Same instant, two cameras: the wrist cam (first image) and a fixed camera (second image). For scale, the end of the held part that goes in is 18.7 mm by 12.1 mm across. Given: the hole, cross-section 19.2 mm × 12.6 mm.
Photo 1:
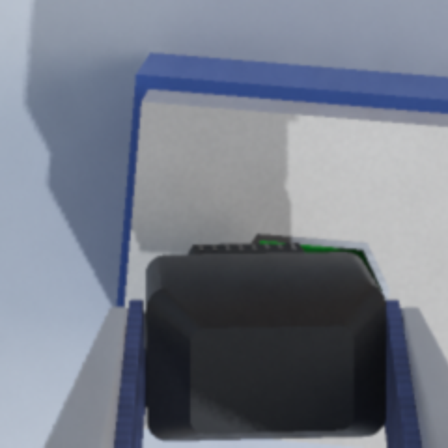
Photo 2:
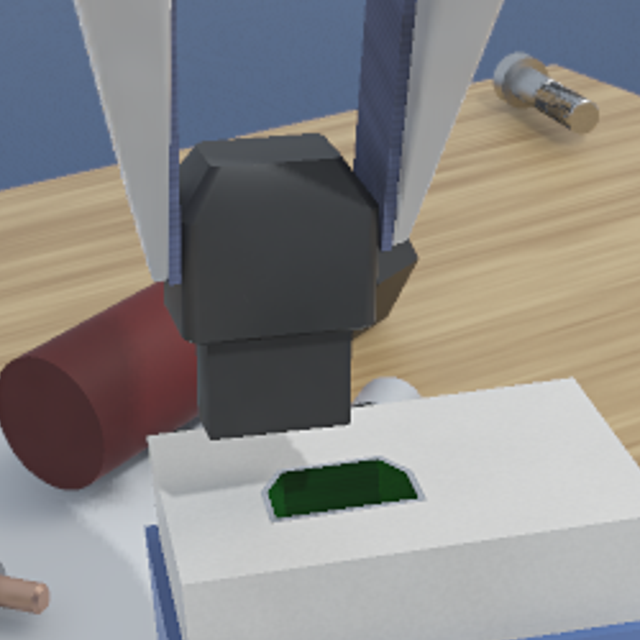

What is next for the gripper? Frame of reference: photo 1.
Swing the held part's tail end 4° left, pivoting on its tip. Turn it 5° clockwise, as seen from its tail end. Move the held part 8.1 mm right and 2.7 mm down in the image. Then slide it straight in.
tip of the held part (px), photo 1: (246, 292)
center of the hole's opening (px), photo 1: (307, 293)
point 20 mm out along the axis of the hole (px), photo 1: (315, 333)
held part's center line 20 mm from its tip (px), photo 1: (259, 336)
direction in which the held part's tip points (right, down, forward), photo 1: [-0.07, 0.01, 1.00]
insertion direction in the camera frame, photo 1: [0.00, 0.02, 1.00]
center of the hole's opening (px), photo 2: (338, 486)
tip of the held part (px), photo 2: (269, 414)
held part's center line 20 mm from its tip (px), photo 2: (268, 271)
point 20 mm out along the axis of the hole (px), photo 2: (330, 351)
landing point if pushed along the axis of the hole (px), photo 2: (275, 488)
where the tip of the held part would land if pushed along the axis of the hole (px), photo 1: (245, 272)
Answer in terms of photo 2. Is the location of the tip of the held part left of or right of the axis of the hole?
left
